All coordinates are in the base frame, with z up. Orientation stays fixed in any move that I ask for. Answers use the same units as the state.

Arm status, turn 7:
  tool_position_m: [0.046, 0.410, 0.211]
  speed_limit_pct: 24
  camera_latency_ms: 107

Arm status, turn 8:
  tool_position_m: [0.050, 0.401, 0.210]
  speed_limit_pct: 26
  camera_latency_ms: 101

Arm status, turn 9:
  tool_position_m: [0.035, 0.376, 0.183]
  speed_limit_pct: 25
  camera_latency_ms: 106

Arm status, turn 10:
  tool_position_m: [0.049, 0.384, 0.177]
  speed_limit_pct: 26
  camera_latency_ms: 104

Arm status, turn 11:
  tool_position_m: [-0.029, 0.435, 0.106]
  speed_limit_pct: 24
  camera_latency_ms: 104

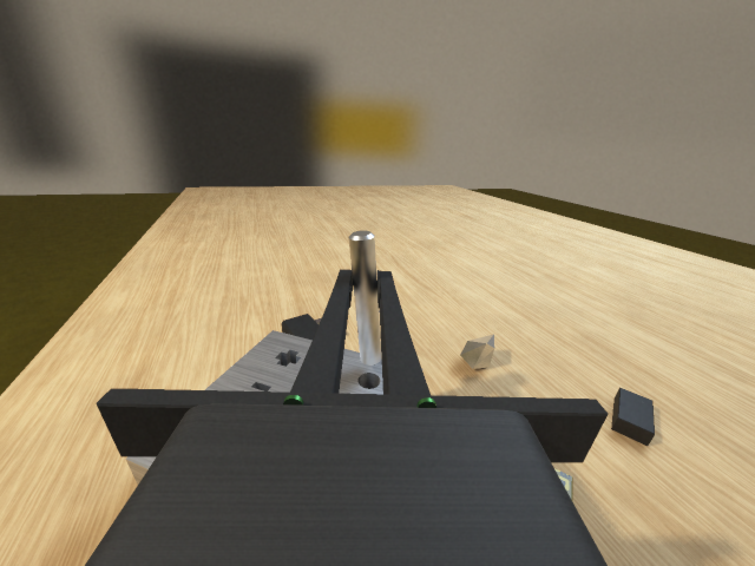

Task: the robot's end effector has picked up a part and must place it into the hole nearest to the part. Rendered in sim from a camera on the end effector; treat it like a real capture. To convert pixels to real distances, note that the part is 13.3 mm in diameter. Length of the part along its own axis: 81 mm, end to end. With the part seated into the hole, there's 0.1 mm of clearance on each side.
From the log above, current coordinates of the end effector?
[-0.029, 0.435, 0.106]
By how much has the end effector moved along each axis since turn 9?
[-0.064, 0.059, -0.077]
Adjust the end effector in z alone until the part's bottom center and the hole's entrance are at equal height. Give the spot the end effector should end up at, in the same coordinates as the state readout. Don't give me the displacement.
[-0.029, 0.435, 0.098]
